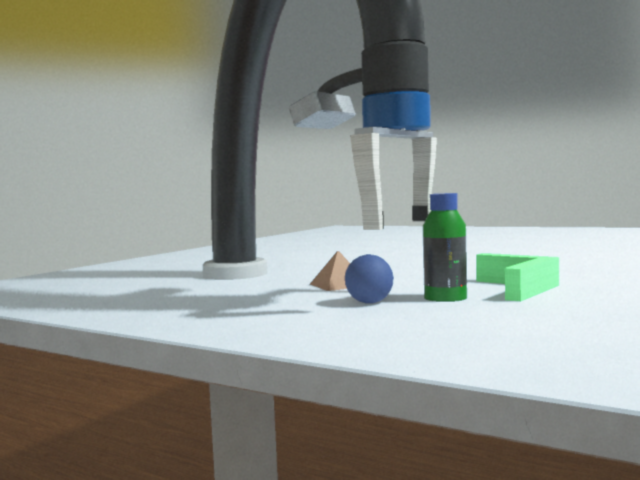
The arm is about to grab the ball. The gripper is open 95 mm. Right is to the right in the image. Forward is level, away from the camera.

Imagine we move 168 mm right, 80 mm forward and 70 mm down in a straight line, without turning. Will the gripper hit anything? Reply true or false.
true
